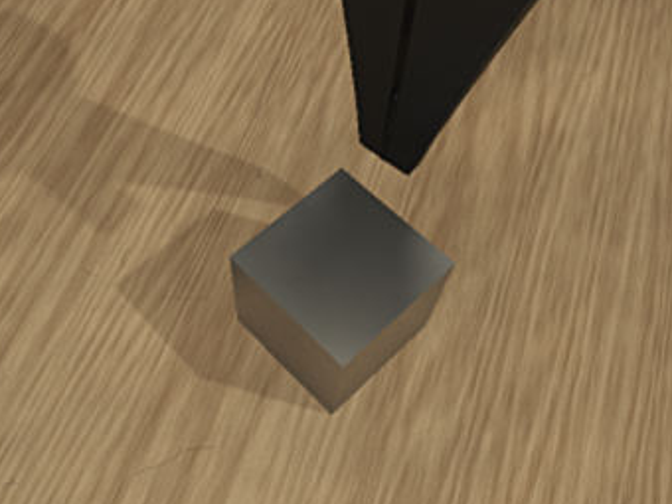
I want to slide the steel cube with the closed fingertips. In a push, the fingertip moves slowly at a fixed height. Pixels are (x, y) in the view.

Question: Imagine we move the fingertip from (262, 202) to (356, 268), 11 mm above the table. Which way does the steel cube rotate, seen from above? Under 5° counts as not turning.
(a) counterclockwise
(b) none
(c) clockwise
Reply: c
